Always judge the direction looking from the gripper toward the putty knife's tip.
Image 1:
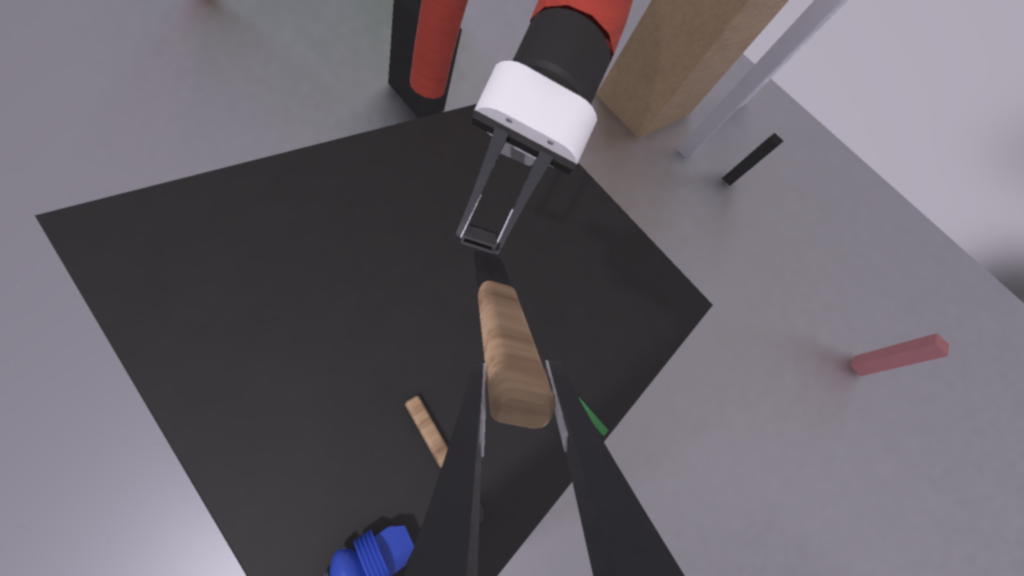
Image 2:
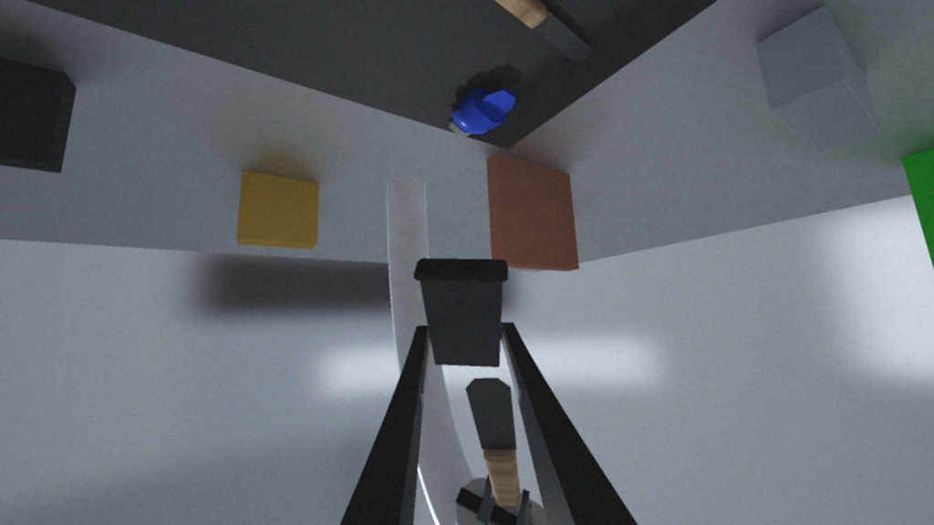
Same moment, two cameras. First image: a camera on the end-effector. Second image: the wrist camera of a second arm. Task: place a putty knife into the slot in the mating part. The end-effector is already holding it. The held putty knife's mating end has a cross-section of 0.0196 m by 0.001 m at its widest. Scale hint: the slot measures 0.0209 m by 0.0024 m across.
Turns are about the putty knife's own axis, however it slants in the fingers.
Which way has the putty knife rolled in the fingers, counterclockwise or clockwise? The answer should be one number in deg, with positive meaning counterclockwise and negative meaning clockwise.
-21
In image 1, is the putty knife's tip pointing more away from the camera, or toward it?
away
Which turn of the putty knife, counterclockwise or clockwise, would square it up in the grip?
counterclockwise
